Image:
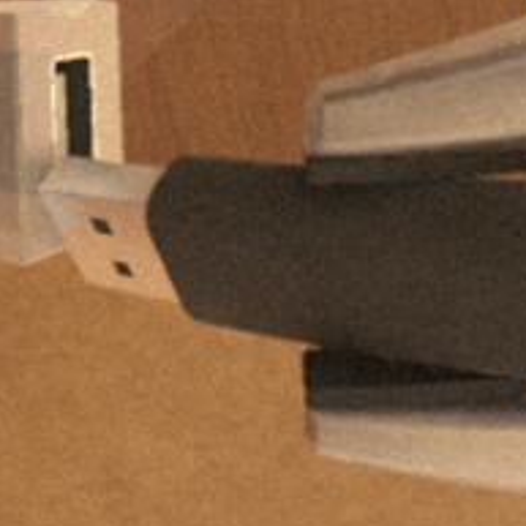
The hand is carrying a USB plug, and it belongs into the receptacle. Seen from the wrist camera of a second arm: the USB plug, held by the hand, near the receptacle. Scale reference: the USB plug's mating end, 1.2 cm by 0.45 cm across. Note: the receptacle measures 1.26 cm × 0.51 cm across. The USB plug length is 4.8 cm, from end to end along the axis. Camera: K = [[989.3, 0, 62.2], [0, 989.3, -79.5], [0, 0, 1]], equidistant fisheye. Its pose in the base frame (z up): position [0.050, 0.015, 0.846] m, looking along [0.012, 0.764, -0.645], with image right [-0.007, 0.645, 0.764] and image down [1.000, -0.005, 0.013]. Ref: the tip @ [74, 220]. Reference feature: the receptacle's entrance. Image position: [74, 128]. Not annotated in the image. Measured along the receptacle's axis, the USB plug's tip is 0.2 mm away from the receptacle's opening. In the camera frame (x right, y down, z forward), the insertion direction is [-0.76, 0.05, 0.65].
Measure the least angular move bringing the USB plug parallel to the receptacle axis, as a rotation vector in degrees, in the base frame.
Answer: [0, 0, 0]
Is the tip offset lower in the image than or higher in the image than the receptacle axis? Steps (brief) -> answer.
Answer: Tip at [74, 220], receptacle at [74, 128]
Gap along the axis ≈ 0.2 mm
Pushed straight in, it lands at [73, 220]
Its miss has a component of 90.7 px toward the bottom of the picture
Scale that way ≈ 11.24 px/mm
Offset = 90.7 / 11.24 = 8.1 mm
Answer: lower
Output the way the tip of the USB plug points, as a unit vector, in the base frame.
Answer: [0.06, 0.01, -1.00]
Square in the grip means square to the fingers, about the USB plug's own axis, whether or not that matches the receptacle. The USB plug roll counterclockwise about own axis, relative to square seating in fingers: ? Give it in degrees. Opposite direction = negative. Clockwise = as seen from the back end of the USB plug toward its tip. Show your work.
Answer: Across its tip, its midline runs from [60, 237] to [87, 203]
Square in the fingers, that would run from [57, 226] to [90, 214]
So it's rolled about 31° counterclockwise
Answer: 31
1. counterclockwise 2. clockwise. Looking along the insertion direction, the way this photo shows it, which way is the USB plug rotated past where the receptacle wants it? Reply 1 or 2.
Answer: 1
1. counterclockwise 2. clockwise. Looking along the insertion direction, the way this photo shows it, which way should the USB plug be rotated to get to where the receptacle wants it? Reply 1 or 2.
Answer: 2
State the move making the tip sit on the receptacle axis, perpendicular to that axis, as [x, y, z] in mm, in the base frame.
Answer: [-8.2, 0.7, -0.5]
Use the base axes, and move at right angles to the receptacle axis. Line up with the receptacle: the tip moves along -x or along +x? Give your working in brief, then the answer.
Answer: Move toward the bottom of the picture ≈ -8.1 mm, along [0.95, -0.29, 0.06]
Move to the far side ≈ -1.7 mm, along [0.29, 0.96, 0.03]
x: -8.1 × 0.95 + -1.7 × 0.29 = -8.2 mm
Answer: -x
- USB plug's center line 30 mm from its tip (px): [395, 269]
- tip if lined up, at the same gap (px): [76, 128]
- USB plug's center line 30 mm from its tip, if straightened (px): [394, 269]
